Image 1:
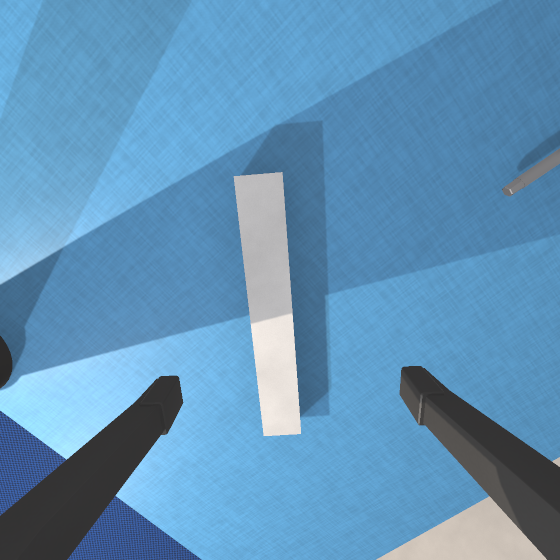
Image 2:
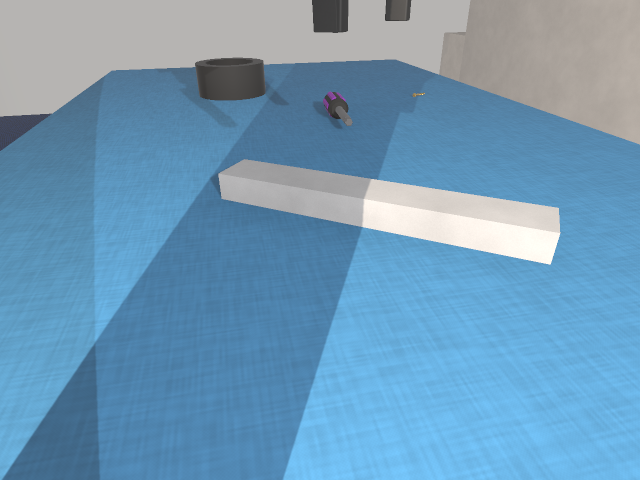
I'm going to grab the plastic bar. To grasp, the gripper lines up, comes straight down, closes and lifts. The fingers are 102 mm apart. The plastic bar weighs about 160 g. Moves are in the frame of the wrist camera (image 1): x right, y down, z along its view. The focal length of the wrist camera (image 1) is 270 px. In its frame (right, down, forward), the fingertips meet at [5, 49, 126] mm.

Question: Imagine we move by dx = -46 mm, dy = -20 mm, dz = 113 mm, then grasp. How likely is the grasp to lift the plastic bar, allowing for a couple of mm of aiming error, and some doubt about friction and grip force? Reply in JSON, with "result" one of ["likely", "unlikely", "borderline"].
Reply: {"result": "borderline"}

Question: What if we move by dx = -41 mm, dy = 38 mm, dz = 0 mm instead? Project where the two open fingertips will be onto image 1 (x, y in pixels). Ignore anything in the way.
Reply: [94, 471] and [311, 464]

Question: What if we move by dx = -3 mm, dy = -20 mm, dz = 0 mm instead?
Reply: [176, 346] and [394, 337]

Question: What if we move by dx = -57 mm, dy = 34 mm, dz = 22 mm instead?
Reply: [92, 433] and [276, 427]

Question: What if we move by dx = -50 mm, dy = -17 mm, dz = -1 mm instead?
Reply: [74, 353] and [293, 344]

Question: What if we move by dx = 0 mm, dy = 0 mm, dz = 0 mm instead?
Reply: [181, 389] and [399, 381]

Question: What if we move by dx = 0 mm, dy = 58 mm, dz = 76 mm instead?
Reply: [218, 426] and [354, 421]

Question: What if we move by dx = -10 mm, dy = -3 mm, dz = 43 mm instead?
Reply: [191, 357] and [353, 350]
